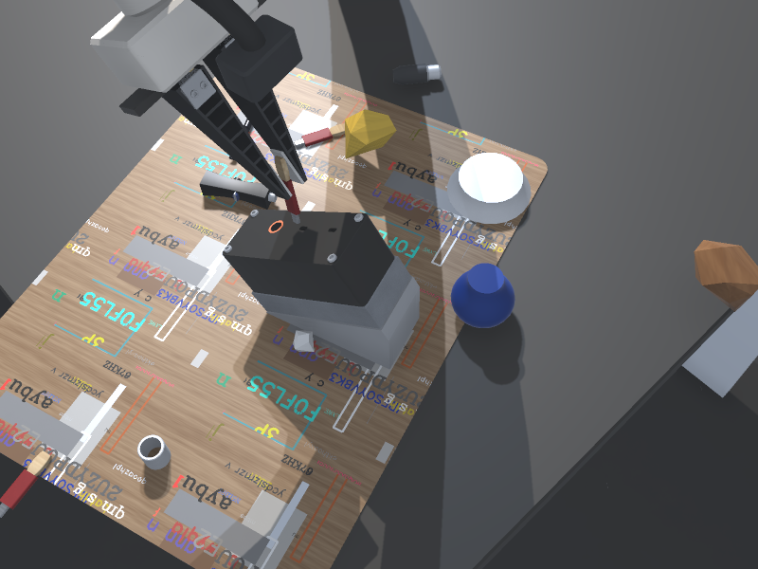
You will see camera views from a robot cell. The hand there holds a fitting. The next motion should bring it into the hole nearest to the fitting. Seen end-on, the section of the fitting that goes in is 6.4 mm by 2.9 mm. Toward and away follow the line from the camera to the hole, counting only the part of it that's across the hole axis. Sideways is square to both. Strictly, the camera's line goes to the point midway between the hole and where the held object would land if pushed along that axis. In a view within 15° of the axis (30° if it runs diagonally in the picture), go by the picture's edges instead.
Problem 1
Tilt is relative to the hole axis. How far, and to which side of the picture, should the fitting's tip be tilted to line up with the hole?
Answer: 18.2° to the right
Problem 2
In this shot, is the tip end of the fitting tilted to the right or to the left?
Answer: It's tilted to the left.
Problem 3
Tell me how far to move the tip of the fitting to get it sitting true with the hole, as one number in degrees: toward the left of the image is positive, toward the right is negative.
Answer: -18.2°
